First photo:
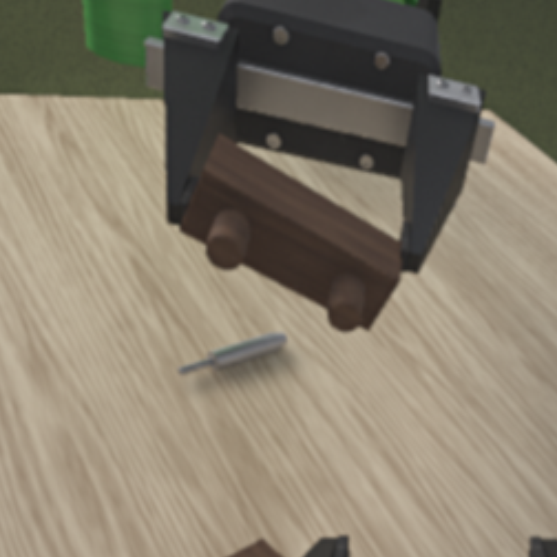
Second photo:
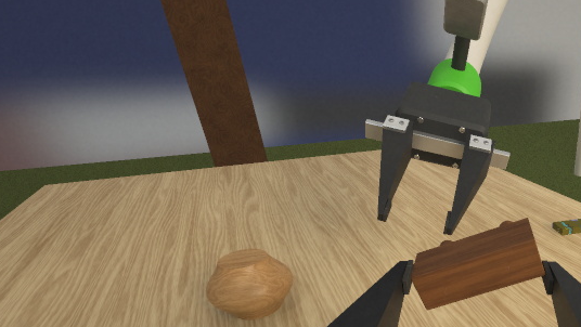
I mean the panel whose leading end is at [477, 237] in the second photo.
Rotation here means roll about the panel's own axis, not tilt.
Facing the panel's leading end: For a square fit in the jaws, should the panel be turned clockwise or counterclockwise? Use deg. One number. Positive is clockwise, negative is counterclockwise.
-20

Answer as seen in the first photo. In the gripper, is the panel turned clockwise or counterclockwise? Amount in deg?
Clockwise, 20°

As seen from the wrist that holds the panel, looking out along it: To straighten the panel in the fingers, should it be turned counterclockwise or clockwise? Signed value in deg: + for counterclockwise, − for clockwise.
-20

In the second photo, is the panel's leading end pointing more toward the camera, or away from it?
Away

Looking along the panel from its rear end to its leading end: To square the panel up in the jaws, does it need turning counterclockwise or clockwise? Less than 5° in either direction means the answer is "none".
Clockwise
